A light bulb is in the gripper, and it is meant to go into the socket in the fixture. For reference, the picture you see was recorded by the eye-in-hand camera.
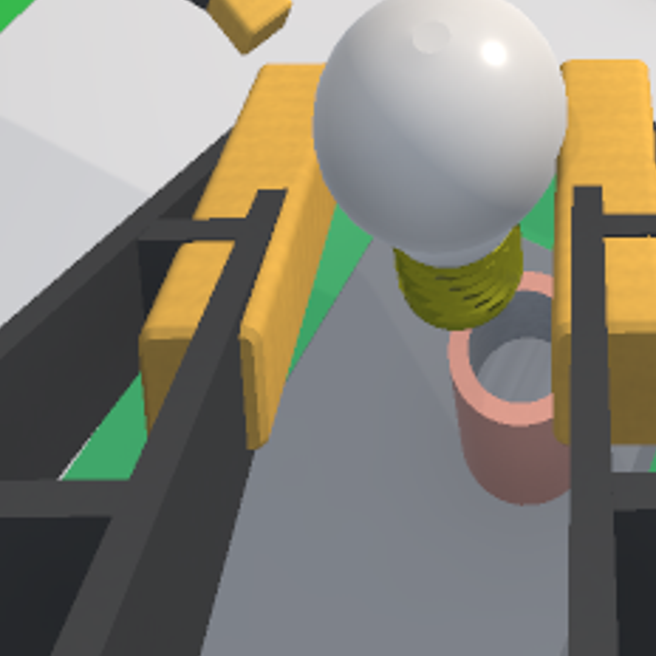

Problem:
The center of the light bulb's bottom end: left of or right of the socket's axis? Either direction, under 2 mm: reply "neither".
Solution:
left
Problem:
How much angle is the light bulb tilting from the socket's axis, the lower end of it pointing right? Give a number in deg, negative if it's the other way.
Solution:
0
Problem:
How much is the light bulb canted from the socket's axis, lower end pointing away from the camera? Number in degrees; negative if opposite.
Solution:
0
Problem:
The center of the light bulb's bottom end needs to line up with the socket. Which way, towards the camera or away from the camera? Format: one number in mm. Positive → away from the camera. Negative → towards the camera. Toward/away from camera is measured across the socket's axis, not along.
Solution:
9
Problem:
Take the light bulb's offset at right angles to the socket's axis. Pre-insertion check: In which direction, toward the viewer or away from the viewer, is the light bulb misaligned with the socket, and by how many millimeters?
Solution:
Toward the viewer, 9 mm
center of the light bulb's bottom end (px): [461, 270]
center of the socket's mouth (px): [522, 344]
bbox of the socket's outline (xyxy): [468, 290, 577, 403]
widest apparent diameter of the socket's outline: 114 px
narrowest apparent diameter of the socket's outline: 107 px
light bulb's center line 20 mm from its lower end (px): [445, 150]
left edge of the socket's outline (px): [468, 353]
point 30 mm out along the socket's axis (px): [511, 206]
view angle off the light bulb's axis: 28°
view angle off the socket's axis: 25°
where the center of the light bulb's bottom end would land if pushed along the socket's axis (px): [482, 433]
